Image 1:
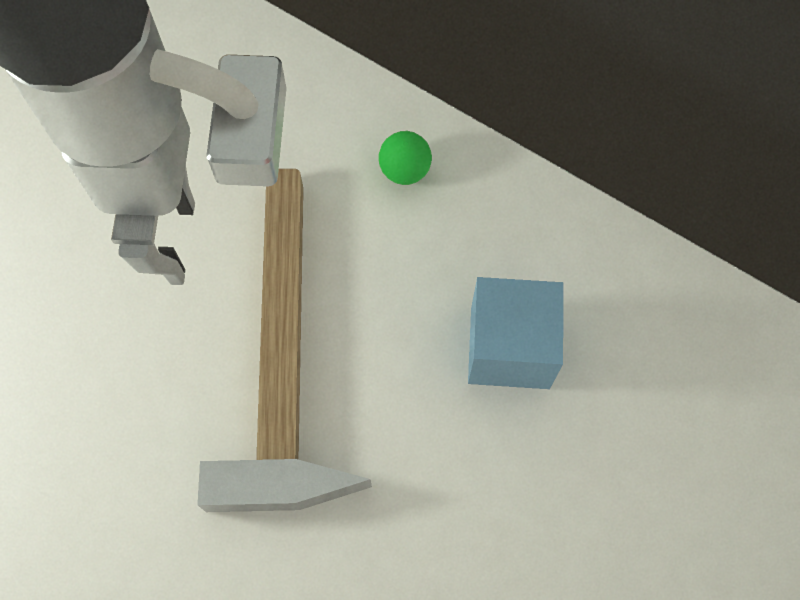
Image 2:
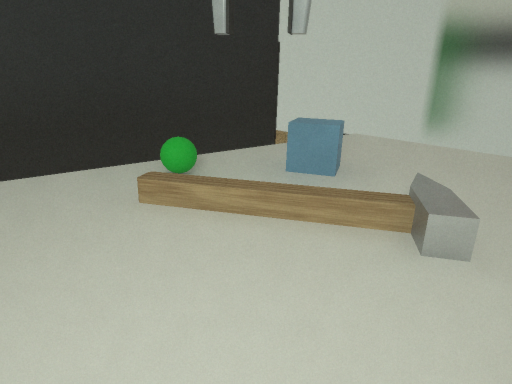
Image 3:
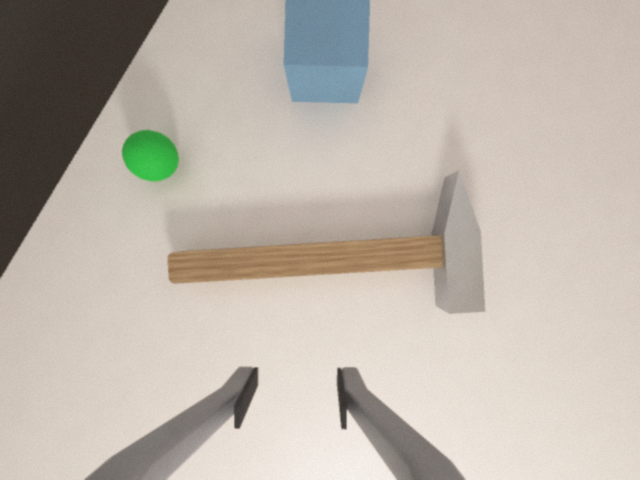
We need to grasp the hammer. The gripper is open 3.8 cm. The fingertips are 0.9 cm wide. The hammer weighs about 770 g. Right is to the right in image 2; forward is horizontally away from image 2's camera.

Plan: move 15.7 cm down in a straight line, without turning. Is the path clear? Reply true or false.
false
